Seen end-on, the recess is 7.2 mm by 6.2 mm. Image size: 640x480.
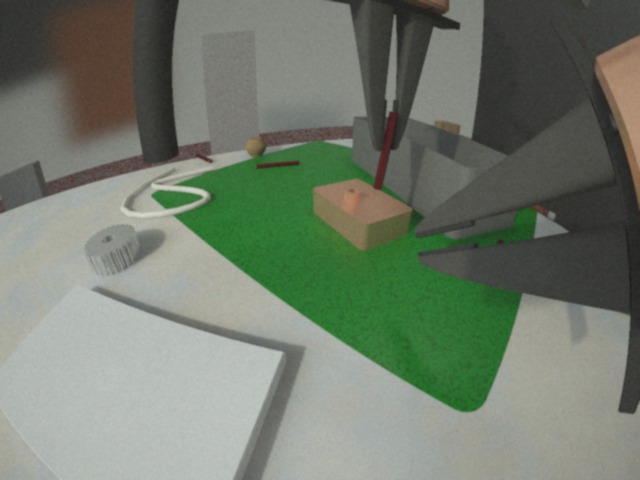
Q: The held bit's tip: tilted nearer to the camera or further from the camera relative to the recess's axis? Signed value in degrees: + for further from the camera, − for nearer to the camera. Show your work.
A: If it were straight, the held bit would be seen about 68° from end-on
It's seen about 73° from end-on
Its rear end leans 73 - 68 = 5° further from the camera, so its tip points nearer to the camera
Final answer: -5
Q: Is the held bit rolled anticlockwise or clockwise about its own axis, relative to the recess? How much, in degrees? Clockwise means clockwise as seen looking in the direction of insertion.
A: Unclear from this view: somewhere between 48° clockwise and 4° anticlockwise. I'd look again from closer, or from another side.
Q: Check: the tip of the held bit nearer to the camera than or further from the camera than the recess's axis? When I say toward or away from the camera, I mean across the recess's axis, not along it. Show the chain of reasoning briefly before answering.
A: Tip at x=377, y=188, recess at x=352, y=190
Gap along the axis ≈ 9.3 mm
Pushed straight in, it lands at x=376, y=200
Its miss has a component of 7.8 px nearer to the camera
Scale that way ≈ 0.53 px/mm
Offset = 7.8 / 0.53 = 14.7 mm
Final answer: nearer
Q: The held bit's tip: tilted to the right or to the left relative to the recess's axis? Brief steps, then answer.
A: Tip at x=377, y=188
50 mm back along its center line: x=392, y=120
If it were straight, that would be at x=382, y=119
The difference has a component of 9.6 px to the right
At about 1.5 px/mm, that's 9.6 / 1.5 = 6.4 mm
Its rear end leans asin(6.4 / 50) = 7° that way, so its tip points to the left
Final answer: left
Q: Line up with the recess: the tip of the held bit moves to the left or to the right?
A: left
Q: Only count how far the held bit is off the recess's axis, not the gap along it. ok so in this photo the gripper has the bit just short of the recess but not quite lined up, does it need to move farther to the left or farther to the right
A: farther to the left
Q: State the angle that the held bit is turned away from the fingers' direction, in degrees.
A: 7°
